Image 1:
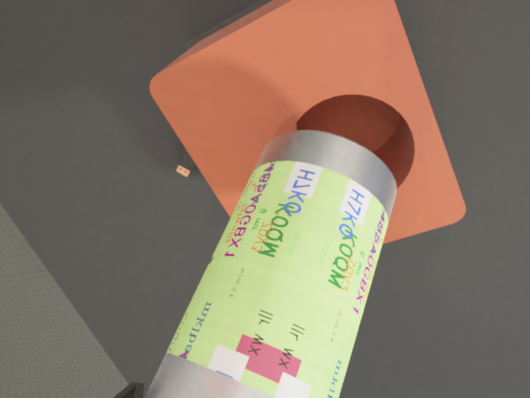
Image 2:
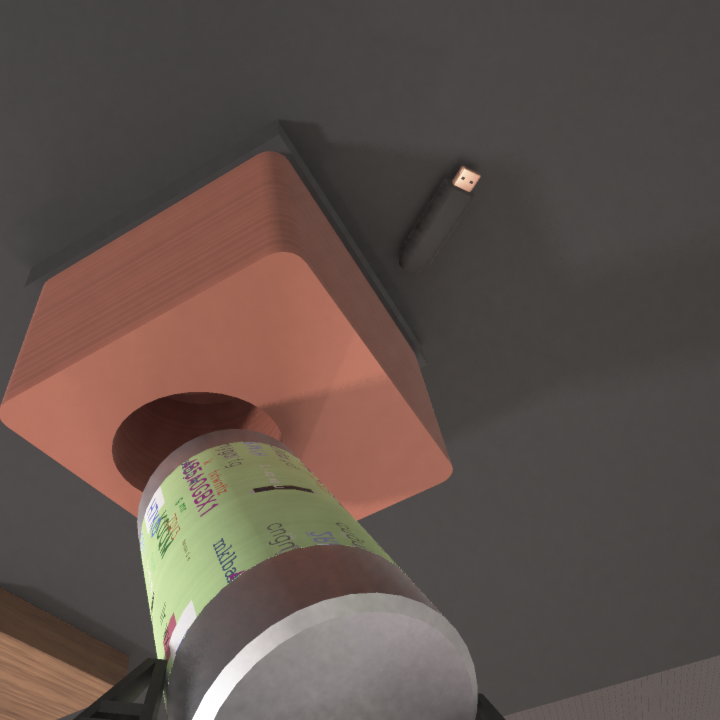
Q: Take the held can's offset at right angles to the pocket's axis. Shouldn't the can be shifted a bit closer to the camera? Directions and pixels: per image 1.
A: No

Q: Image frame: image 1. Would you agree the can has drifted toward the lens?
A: Yes

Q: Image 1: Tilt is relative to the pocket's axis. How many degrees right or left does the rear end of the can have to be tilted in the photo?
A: 16° right.

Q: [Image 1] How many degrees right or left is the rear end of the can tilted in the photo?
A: 16° left.

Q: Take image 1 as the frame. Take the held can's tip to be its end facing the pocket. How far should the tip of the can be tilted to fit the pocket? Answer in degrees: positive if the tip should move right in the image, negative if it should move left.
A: -16°

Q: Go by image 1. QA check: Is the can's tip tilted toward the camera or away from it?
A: The tip is tilted 28° toward the camera.

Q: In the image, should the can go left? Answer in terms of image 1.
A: No
